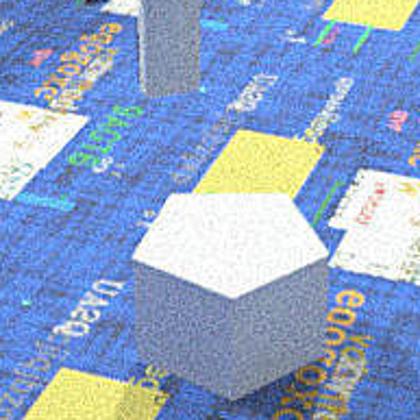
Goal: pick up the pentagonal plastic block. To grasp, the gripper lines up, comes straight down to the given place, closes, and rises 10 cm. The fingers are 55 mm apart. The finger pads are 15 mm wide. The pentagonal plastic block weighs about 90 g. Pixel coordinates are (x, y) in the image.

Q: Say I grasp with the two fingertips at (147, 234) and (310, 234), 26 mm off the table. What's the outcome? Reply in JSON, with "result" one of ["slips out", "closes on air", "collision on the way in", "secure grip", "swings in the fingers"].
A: {"result": "secure grip"}
